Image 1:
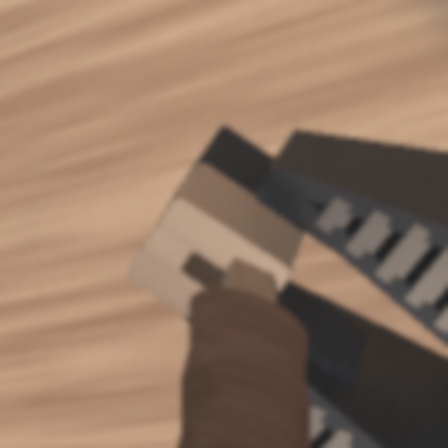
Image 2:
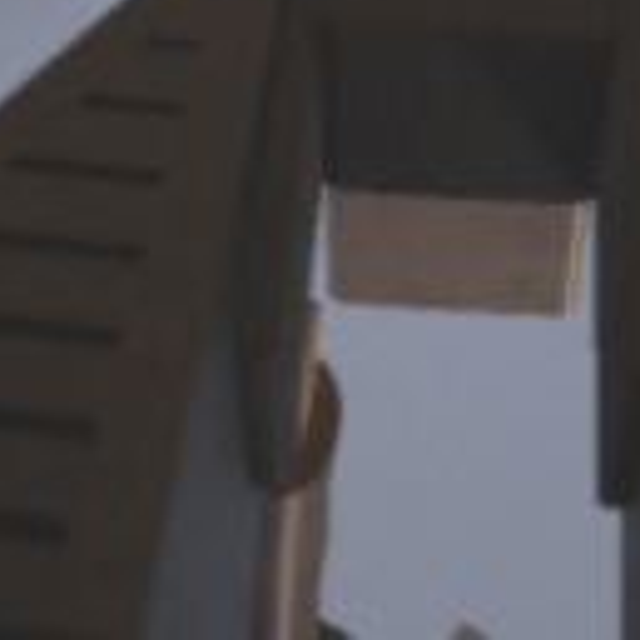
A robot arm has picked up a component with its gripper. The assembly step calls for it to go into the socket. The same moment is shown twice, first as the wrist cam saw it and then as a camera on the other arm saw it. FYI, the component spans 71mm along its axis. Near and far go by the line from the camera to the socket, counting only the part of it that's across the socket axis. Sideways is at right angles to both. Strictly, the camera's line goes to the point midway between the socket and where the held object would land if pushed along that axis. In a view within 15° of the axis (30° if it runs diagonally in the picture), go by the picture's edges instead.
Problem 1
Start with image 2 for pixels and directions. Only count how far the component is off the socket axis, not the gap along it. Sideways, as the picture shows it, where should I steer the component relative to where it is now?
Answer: Further right
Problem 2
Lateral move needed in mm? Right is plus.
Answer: 10 mm
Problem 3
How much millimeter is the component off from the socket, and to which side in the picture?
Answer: 10 mm to the left
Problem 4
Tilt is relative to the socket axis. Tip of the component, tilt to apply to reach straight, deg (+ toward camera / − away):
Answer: 10°
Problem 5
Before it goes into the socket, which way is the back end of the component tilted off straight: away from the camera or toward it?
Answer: The back end is tilted 10° toward the camera.
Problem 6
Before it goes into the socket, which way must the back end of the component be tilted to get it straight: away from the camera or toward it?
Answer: The back end must be tilted 10° away from the camera.
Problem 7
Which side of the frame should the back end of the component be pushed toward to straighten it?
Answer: Right
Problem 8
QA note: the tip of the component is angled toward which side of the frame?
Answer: Right
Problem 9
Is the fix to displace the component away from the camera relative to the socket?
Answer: Yes
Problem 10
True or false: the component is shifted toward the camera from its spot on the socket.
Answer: True
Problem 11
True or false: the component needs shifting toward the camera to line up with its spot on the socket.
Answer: False
